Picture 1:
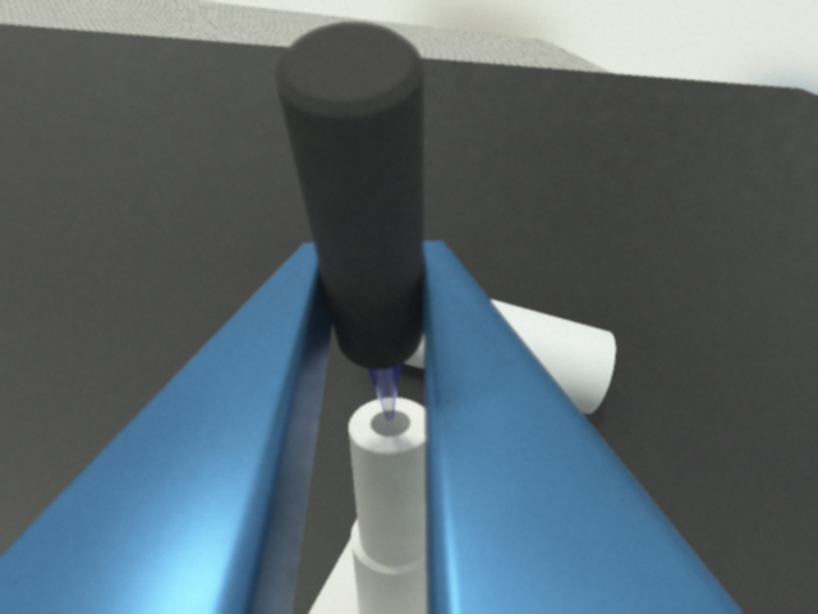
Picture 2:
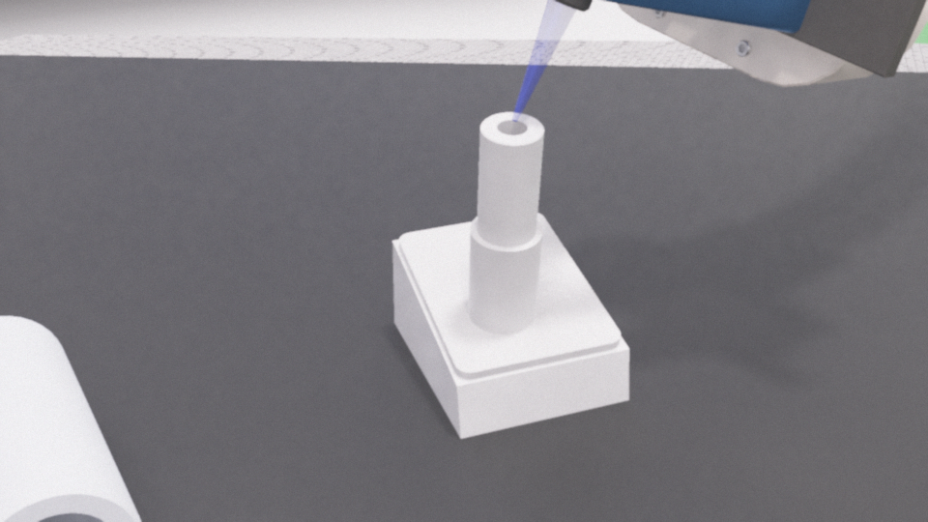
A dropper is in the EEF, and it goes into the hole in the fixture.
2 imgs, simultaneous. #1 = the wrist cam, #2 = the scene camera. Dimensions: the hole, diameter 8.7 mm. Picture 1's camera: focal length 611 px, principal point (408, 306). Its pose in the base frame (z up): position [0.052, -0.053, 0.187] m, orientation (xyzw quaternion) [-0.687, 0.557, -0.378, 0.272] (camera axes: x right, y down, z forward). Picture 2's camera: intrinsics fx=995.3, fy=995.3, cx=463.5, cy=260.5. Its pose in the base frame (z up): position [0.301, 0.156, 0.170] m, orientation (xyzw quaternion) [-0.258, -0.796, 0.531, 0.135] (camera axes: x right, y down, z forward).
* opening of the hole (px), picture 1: (390, 422)
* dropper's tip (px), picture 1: (389, 417)
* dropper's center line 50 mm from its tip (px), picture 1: (373, 275)
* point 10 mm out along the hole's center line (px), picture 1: (388, 385)
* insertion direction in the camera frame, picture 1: [0.02, 0.87, 0.50]
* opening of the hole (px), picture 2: (512, 127)
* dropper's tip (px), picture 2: (514, 120)
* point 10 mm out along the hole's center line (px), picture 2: (514, 95)
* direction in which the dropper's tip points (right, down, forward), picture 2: [-0.36, 0.87, 0.32]
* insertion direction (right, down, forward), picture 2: [-0.02, 0.79, 0.61]
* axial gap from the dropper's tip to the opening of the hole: 2.0 mm
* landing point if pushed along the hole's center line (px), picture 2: (514, 127)
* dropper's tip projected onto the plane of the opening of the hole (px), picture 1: (390, 424)
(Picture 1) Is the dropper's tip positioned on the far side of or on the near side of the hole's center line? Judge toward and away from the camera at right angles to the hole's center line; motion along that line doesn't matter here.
near side
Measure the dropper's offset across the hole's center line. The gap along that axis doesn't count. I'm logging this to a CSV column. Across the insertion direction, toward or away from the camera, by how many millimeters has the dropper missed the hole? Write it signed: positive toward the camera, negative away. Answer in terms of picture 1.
0.6
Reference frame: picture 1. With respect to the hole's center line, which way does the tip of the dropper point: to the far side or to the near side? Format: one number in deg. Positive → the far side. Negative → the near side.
26
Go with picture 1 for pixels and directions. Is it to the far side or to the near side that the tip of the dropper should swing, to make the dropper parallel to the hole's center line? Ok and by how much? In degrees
near side, 26°
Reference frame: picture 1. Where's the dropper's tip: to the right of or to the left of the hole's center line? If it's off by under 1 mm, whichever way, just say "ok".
ok
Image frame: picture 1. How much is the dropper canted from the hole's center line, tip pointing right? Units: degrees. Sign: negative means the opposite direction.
1
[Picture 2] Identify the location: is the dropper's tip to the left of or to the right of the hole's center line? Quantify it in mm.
right, 0.5 mm
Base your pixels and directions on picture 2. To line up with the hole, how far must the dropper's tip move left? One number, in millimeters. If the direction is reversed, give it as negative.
0.5
